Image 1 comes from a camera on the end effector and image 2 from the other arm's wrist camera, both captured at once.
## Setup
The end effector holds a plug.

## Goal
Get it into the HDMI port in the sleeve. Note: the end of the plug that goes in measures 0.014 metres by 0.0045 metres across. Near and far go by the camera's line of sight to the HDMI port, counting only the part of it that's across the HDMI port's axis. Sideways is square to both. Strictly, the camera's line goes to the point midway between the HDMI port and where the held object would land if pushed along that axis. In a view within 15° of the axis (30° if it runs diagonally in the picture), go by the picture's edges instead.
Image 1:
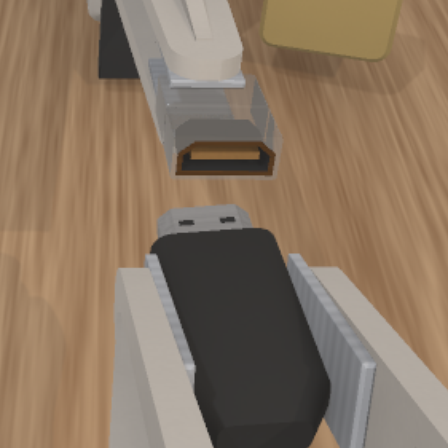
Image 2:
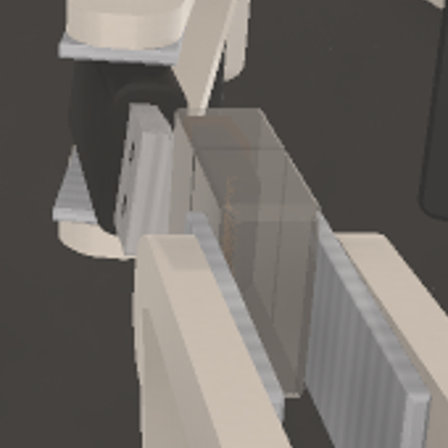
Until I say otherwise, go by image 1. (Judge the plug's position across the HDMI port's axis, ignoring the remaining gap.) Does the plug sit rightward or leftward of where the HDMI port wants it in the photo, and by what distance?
Leftward, 6.3 mm

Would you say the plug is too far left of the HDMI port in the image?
Yes

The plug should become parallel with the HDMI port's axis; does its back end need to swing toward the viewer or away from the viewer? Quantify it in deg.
toward, 1°

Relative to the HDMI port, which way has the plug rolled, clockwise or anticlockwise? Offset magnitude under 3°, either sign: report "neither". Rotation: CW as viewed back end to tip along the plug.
anticlockwise

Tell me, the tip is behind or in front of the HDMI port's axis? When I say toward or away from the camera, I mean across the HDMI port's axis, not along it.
behind

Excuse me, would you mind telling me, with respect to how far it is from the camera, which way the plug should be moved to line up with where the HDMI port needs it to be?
Nearer the camera
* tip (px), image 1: (202, 217)
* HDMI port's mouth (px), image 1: (226, 158)
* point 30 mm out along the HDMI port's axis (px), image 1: (263, 270)
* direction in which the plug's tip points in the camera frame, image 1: [-0.03, -0.56, 0.83]
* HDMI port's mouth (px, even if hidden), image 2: (212, 194)
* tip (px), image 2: (155, 197)
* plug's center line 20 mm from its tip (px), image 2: (128, 127)
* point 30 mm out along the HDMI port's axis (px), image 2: (165, 91)
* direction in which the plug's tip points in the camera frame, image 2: [0.04, 0.37, -0.93]
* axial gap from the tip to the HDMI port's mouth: 12.0 mm
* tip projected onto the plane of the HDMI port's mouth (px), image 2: (173, 245)
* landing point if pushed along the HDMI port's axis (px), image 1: (191, 176)

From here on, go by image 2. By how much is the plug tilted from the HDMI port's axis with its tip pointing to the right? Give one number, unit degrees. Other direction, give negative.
0

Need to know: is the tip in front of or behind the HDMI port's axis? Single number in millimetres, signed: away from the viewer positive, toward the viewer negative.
+3.5

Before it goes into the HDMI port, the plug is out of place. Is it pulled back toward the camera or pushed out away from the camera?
Pushed out
